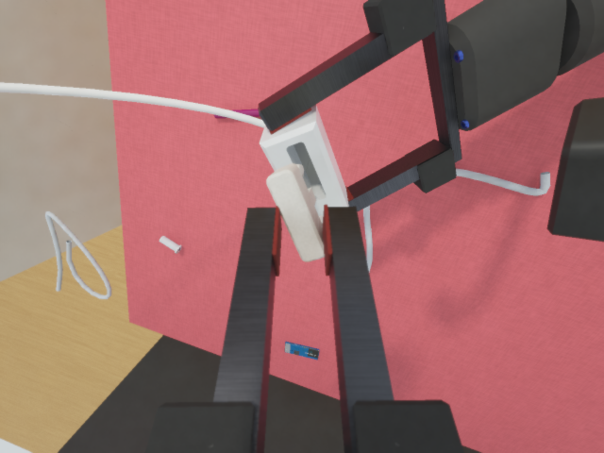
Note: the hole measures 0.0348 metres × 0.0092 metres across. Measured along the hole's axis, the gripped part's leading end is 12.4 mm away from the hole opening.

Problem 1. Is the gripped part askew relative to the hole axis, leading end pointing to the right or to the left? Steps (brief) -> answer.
Leading end at (306, 196)
30 mm back along its center line: (297, 217)
If it were straight, that would be at (304, 240)
The difference has a component of 7.6 px to the left
At about 2.55 px/mm, that's 7.6 / 2.55 = 3.0 mm
Its tail end leans asin(3.0 / 30) = 6° that way, so its leading end points to the right
So: right

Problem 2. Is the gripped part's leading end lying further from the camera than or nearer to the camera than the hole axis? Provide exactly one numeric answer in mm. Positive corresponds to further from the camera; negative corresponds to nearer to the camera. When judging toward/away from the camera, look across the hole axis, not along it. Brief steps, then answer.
Leading end at (306, 196), hole at (307, 174)
Gap along the axis ≈ 12.4 mm
Pushed straight in, it lands at (307, 181)
Its miss has a component of 7.4 px further from the camera
Scale that way ≈ 1.66 px/mm
Offset = 7.4 / 1.66 = 4.5 mm
So: 4.5

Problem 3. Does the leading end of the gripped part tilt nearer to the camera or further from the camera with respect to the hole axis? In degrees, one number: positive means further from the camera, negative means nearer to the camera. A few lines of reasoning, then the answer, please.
If it were straight, the gripped part would be seen about 37° from end-on
It's seen about 17° from end-on
Its tail end leans 37 - 17 = 20° nearer to the camera, so its leading end points further from the camera
So: 20

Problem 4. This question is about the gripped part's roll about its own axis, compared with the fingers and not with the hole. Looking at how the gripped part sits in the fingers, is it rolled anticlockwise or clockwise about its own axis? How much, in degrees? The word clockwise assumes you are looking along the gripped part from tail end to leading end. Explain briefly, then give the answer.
Across its leading end, its midline runs from (299, 198) to (313, 193)
Square in the fingers, that would run from (298, 195) to (314, 196)
So it's rolled about 22° anticlockwise
So: 22° anticlockwise
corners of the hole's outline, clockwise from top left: (285, 147), (303, 140), (327, 197), (311, 202)
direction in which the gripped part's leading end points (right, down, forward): [0.13, -0.38, 0.92]
